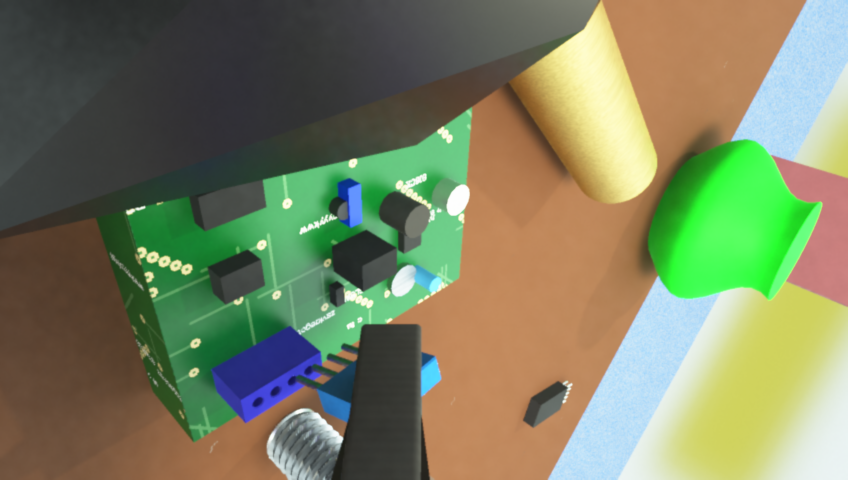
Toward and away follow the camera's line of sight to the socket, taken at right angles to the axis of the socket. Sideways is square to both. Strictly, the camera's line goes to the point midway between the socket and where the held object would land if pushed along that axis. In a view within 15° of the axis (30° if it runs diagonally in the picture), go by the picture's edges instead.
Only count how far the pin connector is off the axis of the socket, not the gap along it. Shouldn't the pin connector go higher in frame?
No

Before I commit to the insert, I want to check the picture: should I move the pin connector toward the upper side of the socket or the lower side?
Move it toward the lower side in the picture.

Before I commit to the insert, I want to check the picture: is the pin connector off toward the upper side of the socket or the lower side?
It's off toward the upper side in the picture.

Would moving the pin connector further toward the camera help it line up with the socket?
Yes

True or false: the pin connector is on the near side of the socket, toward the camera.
False

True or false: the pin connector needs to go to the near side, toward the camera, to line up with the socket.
True

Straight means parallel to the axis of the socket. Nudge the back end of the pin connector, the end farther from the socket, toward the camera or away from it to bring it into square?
Away from it

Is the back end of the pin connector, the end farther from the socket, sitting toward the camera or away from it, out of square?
Toward the camera

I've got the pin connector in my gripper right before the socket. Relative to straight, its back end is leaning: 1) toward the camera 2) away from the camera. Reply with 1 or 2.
1

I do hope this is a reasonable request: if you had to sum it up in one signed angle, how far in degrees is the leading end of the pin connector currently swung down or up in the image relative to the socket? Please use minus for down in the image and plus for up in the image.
-11.8°

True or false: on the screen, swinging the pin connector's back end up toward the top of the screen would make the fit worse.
True

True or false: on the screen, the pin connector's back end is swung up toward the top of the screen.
True
